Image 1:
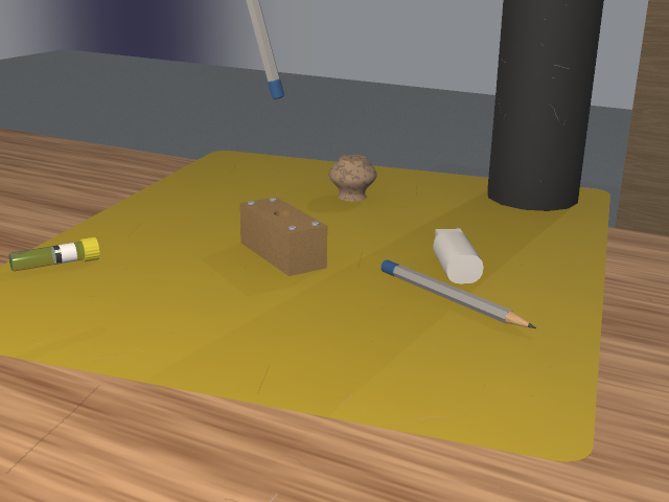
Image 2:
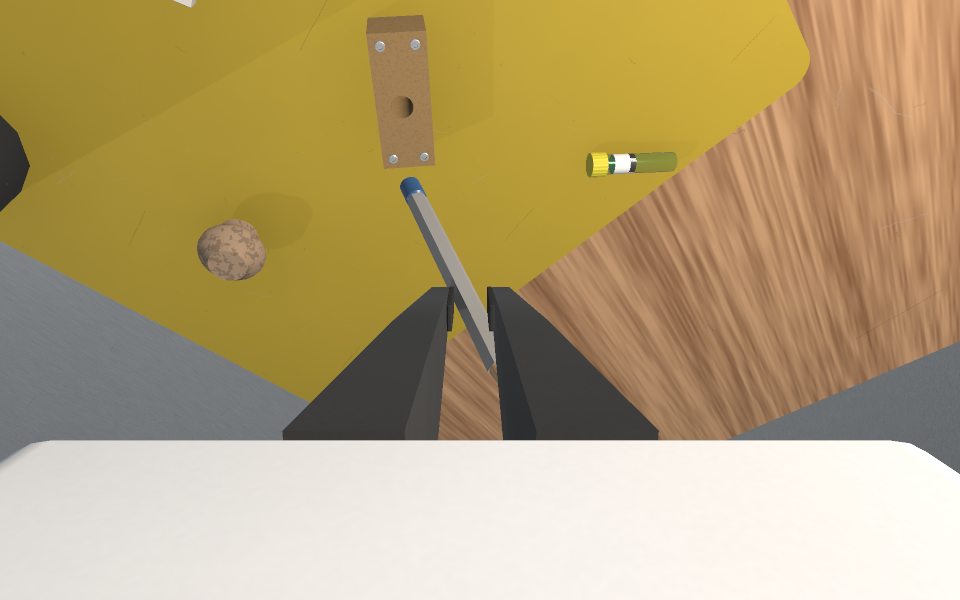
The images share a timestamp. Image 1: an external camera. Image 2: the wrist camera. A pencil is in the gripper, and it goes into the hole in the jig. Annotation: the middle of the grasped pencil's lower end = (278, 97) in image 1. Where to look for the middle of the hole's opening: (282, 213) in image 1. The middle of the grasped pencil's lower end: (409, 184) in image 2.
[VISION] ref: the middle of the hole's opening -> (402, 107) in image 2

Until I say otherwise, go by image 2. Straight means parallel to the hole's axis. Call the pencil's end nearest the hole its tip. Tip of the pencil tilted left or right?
Left
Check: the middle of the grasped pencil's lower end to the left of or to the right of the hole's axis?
right
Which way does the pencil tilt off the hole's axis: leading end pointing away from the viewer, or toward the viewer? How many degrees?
toward, 6°
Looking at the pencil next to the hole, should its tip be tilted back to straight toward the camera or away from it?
Its tip should be tilted back away from the camera.
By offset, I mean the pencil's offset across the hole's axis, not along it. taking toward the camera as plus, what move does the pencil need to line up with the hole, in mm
+3 mm
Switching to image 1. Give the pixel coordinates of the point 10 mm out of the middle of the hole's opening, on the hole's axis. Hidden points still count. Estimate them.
(282, 198)
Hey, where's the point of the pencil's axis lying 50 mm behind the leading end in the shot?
(256, 14)
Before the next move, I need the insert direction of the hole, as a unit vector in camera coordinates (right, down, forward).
[-0.02, 0.93, 0.36]
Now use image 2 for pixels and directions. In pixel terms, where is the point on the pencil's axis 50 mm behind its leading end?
(449, 265)
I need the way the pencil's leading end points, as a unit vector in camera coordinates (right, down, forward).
[-0.34, -0.68, 0.65]
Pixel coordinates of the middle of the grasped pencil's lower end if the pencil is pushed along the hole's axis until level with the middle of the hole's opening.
(404, 112)
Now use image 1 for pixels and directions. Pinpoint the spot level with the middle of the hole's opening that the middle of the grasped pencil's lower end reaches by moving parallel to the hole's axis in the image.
(279, 212)
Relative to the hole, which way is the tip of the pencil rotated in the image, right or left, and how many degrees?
Right, 15 degrees
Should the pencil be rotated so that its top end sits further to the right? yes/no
yes
